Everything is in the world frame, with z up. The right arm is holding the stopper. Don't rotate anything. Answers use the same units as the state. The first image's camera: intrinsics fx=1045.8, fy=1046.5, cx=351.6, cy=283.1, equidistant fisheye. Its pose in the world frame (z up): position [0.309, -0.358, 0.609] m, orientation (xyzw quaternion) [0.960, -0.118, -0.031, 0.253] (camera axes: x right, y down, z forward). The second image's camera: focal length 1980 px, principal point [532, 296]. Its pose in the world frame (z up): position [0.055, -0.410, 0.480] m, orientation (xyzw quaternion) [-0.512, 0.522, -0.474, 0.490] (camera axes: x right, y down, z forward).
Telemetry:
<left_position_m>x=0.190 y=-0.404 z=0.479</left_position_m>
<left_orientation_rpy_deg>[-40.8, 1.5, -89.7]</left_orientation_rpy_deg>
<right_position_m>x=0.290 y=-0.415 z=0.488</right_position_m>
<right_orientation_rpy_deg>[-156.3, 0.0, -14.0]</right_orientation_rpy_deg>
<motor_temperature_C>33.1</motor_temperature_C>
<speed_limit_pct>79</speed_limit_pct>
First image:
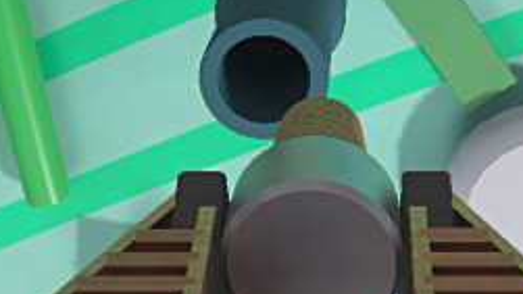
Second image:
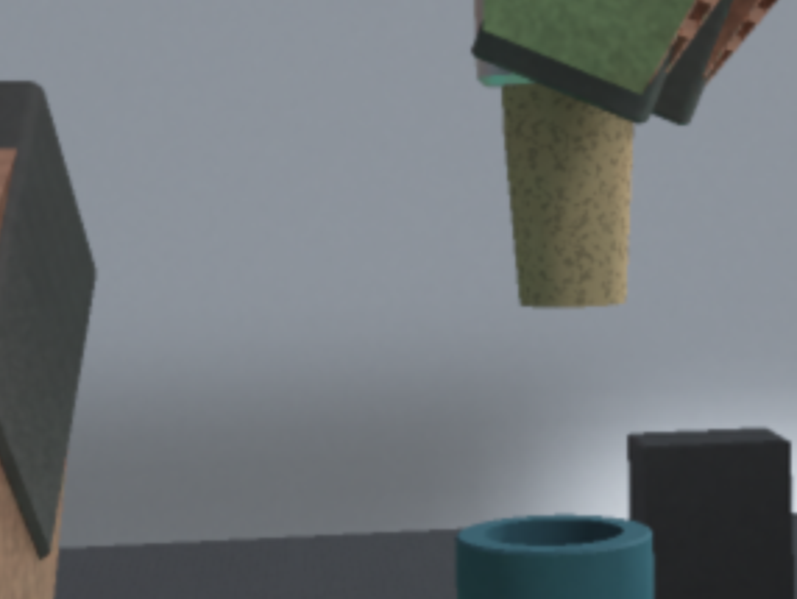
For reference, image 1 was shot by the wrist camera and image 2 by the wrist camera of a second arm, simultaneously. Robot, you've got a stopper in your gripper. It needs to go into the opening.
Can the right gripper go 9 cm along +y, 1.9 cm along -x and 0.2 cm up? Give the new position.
x=0.271 y=-0.325 z=0.490
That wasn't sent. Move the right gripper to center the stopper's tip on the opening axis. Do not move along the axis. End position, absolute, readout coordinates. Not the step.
x=0.280 y=-0.412 z=0.488
